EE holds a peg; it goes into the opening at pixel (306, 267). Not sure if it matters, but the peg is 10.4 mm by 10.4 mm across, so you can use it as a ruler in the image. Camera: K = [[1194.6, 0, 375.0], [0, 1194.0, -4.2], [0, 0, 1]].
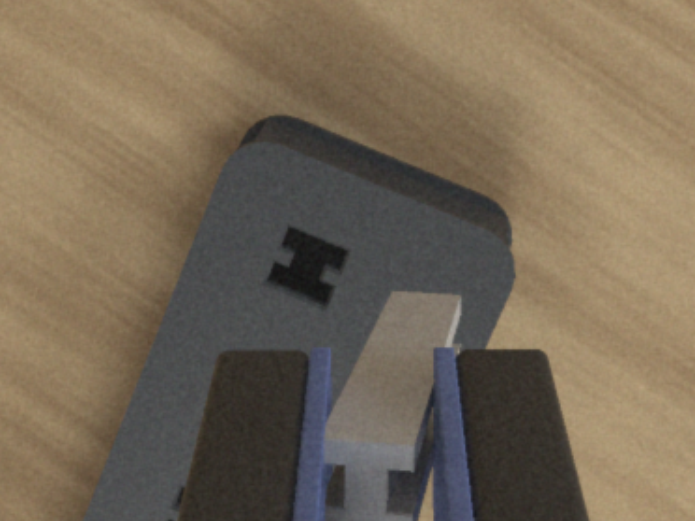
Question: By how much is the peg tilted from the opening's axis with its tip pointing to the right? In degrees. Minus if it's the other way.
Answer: +6
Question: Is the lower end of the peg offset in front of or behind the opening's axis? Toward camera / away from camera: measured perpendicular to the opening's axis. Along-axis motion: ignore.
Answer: in front
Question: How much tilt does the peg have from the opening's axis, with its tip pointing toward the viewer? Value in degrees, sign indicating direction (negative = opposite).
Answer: -4
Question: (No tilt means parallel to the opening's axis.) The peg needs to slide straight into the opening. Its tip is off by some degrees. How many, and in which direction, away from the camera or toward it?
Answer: 4 degrees, away from the camera.
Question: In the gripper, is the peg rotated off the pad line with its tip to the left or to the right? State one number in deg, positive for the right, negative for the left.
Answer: +9
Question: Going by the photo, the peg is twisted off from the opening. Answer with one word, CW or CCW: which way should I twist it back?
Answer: CW
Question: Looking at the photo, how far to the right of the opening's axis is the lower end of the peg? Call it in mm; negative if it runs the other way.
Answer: +21.7
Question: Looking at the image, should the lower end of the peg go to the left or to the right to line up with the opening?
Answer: left
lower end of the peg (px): [426, 326]
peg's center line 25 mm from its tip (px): [402, 389]
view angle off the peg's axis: 20°
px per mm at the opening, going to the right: 5.4
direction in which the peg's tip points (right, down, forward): [0.16, -0.06, 0.98]
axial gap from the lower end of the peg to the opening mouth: 38.9 mm
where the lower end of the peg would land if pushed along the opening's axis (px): [434, 235]
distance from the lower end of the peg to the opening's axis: 24.8 mm
